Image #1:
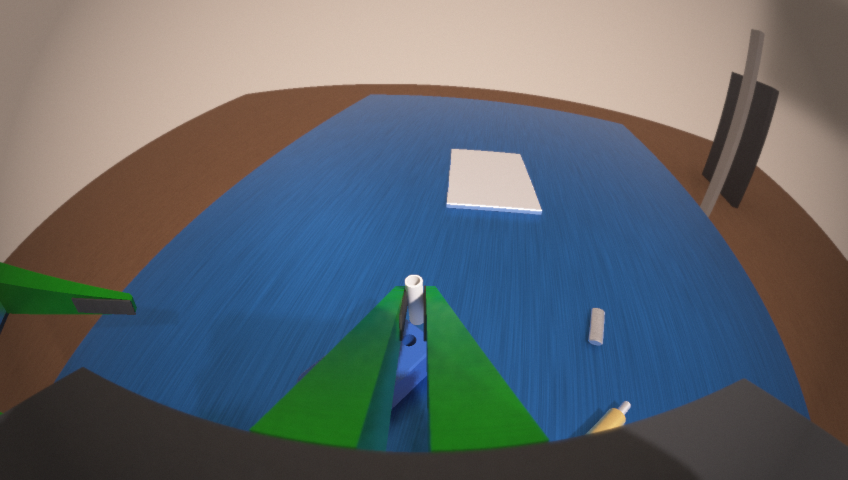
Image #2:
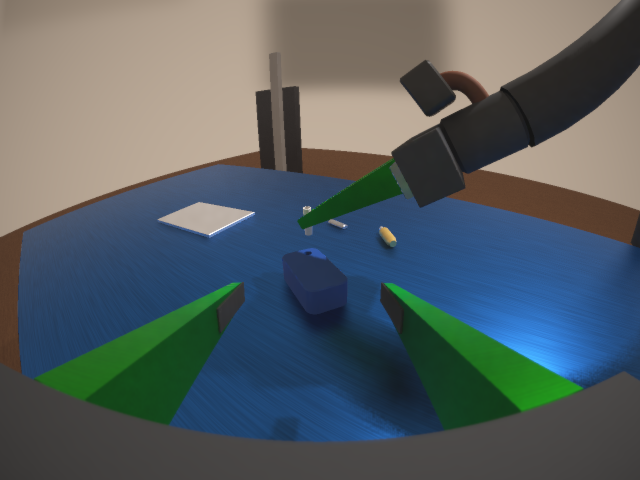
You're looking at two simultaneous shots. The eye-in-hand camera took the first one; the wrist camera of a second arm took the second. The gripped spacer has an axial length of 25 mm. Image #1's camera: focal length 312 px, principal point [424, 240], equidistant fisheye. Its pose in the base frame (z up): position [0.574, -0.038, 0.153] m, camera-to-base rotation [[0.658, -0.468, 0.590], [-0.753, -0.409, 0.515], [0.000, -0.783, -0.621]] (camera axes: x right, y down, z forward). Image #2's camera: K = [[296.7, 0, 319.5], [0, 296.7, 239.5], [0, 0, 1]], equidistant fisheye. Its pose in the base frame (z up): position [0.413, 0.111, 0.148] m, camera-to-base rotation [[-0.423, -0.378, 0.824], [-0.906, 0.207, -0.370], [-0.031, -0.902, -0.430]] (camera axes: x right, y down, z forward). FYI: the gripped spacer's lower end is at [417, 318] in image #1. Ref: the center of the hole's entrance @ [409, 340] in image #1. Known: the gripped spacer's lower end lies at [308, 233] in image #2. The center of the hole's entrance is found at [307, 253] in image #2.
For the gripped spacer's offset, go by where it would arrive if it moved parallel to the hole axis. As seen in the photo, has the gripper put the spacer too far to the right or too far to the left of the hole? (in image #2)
It has put it too far to the right.

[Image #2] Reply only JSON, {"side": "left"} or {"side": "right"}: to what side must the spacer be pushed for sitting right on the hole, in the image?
{"side": "left"}

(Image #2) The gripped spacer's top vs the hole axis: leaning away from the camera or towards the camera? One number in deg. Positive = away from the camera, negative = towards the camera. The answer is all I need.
-2

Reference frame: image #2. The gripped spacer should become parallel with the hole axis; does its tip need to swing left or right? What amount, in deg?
Left, 2°

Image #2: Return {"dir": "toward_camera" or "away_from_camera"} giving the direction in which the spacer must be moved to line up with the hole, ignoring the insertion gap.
{"dir": "toward_camera"}

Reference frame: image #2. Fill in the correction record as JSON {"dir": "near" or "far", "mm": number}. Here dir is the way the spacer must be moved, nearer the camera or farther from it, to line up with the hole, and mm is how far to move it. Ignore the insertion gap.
{"dir": "near", "mm": 4}

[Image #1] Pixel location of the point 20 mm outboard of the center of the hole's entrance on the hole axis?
[407, 315]

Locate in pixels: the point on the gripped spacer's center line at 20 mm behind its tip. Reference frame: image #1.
[414, 288]

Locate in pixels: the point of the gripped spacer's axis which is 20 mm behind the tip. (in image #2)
[307, 212]

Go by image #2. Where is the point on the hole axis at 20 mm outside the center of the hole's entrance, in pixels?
[306, 232]

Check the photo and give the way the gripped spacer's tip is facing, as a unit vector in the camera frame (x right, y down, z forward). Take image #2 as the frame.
[0.05, 0.88, 0.47]

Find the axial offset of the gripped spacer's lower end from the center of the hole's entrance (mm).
17 mm

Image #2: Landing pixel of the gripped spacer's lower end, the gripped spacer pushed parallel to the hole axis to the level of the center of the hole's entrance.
[309, 250]

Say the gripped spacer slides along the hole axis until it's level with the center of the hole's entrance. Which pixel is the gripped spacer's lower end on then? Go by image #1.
[417, 339]
